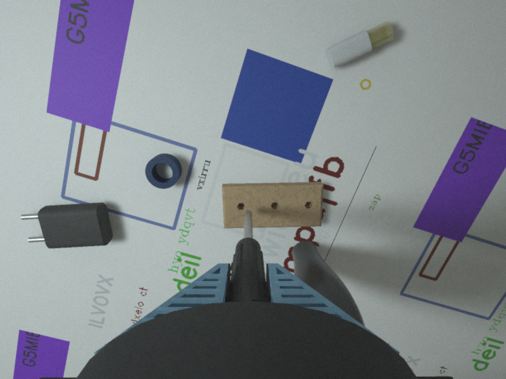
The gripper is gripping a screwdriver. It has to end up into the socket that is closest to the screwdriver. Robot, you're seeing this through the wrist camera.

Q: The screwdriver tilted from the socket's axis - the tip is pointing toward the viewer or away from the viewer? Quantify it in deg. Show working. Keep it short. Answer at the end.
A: Tip at (248, 212)
50 mm back along its center line: (248, 238)
If it were straight, that would be at (248, 246)
The difference has a component of 7.9 px toward the viewer
At about 1.58 px/mm, that's 7.9 / 1.58 = 5.0 mm
Its tail end leans asin(5.0 / 50) = 6° that way, so its tip points away from the viewer
Final answer: 6 deg away
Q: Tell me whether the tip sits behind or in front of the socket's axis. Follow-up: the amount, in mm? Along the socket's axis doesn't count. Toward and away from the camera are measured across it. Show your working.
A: Tip at (248, 212), socket at (241, 206)
Gap along the axis ≈ 9.3 mm
Pushed straight in, it lands at (248, 208)
Its miss has a component of 1.4 px away from the viewer
Scale that way ≈ 1.25 px/mm
Offset = 1.4 / 1.25 = 1.1 mm
Final answer: 1.1 mm behind
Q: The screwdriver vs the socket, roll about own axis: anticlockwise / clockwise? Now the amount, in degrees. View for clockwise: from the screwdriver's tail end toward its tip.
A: Can't tell exactly from this view: probably between 31 deg clockwise and 4 deg anticlockwise. A closer look or another angle would help.
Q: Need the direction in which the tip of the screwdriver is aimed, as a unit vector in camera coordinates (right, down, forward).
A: [-0.01, -0.21, 0.98]
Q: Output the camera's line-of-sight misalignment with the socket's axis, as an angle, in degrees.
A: 21
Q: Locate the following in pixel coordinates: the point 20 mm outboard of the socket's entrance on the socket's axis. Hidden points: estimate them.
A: (240, 217)
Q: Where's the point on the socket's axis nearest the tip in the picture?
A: (240, 211)
